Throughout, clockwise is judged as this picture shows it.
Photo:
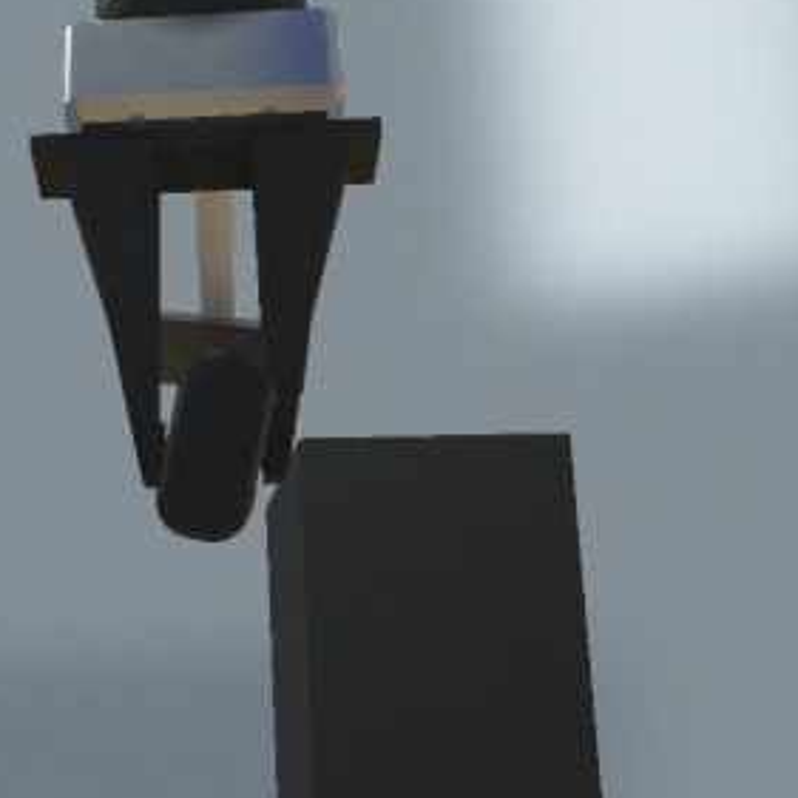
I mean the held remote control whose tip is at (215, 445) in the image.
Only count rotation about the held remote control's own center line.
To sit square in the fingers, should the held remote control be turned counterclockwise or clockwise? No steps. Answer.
counterclockwise
